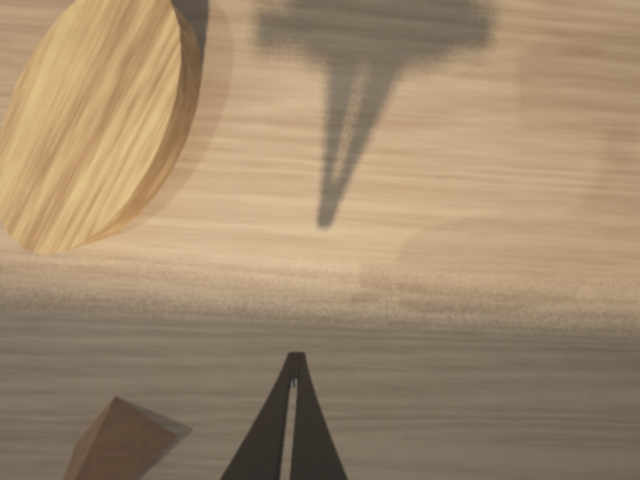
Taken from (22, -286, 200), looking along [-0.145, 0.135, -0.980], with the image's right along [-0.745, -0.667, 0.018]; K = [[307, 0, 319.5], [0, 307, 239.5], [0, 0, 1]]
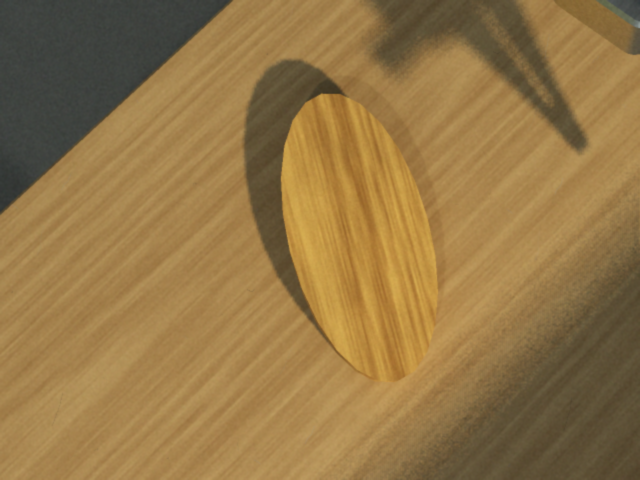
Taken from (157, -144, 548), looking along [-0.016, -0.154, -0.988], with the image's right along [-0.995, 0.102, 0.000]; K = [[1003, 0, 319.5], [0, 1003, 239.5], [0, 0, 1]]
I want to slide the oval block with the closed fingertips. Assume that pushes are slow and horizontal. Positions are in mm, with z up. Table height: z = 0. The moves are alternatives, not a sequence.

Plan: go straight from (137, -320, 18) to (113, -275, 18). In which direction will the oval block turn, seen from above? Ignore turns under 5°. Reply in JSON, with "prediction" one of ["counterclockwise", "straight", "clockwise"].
{"prediction": "clockwise"}

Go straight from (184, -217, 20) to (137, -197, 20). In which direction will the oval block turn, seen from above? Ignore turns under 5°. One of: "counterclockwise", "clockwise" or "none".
counterclockwise

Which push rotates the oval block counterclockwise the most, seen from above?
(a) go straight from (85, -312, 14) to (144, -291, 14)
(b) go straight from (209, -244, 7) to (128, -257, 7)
(a)
